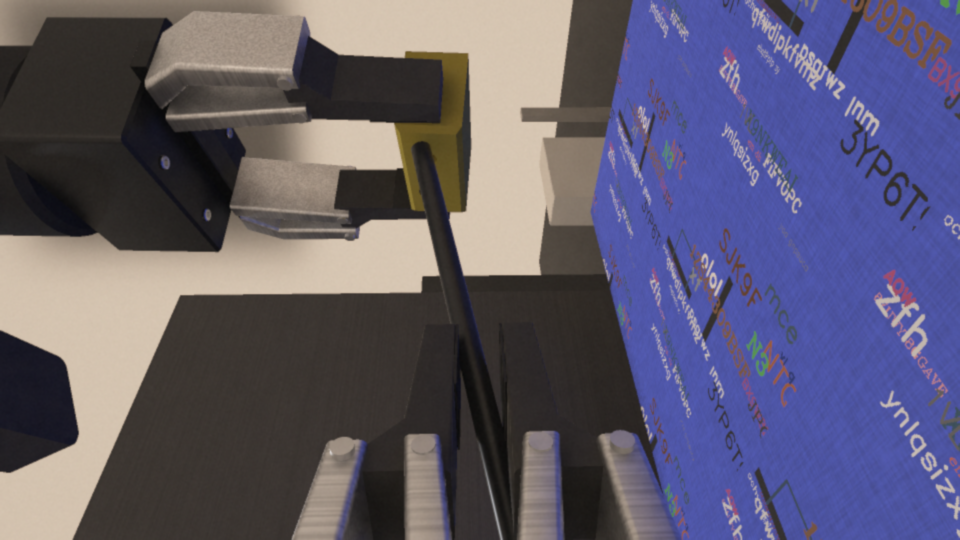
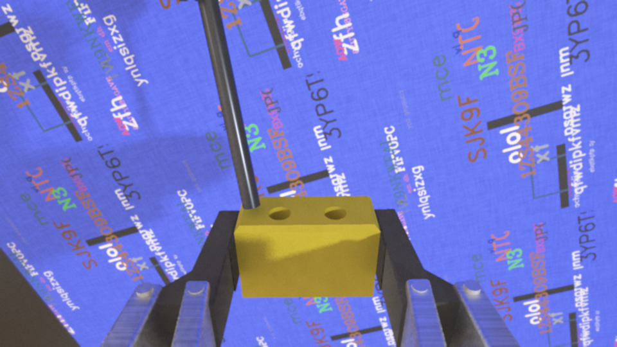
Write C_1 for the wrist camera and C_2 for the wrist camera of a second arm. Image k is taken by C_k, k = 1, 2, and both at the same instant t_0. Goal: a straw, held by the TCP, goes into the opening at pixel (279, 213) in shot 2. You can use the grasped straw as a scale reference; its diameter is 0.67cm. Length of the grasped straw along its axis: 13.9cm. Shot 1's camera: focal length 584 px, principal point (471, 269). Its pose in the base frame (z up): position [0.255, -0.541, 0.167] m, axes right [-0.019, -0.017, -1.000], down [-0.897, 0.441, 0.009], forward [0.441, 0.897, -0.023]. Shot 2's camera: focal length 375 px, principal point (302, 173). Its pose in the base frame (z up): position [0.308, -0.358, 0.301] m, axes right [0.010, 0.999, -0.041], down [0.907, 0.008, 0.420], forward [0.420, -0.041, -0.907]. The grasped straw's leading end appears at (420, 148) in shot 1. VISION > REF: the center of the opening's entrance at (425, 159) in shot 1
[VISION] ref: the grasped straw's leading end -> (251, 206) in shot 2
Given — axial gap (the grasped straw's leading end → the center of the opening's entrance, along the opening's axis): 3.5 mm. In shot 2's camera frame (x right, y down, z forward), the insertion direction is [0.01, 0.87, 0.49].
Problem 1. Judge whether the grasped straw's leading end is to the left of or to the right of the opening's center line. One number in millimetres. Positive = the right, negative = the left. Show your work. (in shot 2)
Tip at (251, 206), opening at (279, 213)
Gap along the axis ≈ 3.5 mm
Pushed straight in, it lands at (252, 213)
Its miss has a component of 27.1 px to the left
Scale that way ≈ 2.65 px/mm
Offset = 27.1 / 2.65 = 10.2 mm
So: -10.2
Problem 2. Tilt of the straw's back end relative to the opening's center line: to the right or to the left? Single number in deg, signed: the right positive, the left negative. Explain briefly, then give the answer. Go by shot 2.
Tip at (251, 206)
50 mm back along its center line: (222, 69)
If it were straight, that would be at (238, 72)
The difference has a component of 18.4 px to the left
At about 3.1 px/mm, that's 18.4 / 3.1 = 5.9 mm
Its back end leans asin(5.9 / 50) = 7° that way, so its tip points to the right
So: -7
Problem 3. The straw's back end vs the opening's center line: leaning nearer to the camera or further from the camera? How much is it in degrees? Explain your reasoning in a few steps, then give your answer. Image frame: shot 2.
If it were straight, the straw would be seen about 56° from end-on
It's seen about 74° from end-on
Its back end leans 74 - 56 = 18° further from the camera, so its tip points nearer to the camera
So: Further, 18°
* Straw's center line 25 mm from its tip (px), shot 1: (434, 203)
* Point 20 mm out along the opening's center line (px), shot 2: (277, 167)
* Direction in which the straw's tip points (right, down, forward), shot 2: [0.17, 0.96, 0.23]
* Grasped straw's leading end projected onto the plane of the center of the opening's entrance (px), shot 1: (422, 140)
